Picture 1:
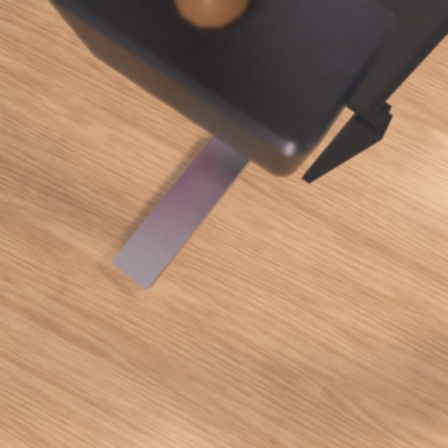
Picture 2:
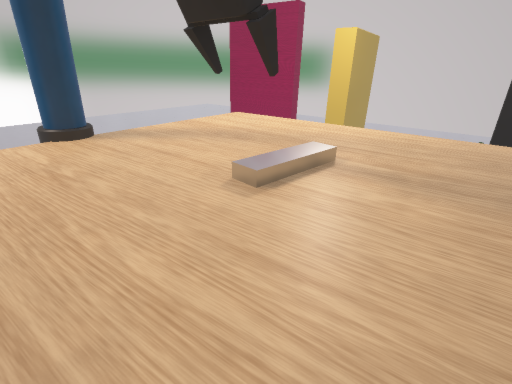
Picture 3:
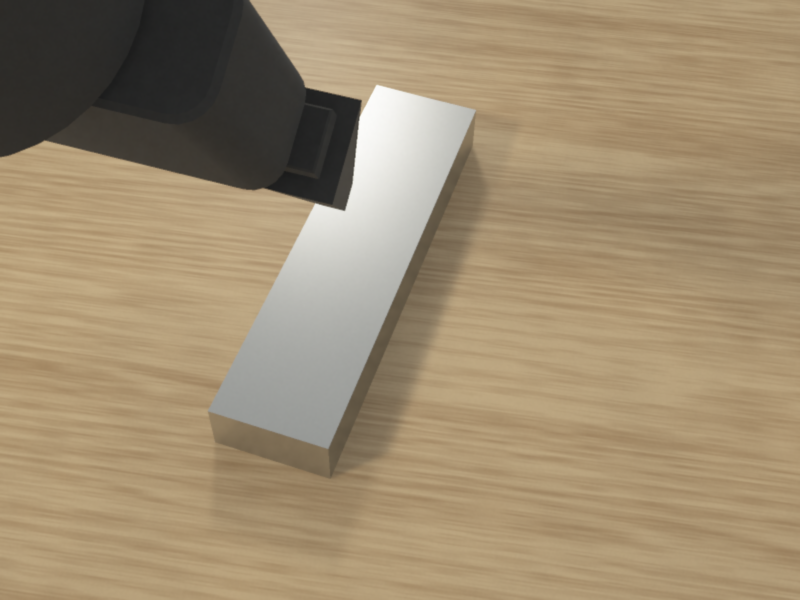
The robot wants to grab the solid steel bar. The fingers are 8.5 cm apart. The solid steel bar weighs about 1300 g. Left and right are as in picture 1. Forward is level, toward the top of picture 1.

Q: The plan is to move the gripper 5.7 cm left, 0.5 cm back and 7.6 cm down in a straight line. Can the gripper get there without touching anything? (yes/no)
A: yes
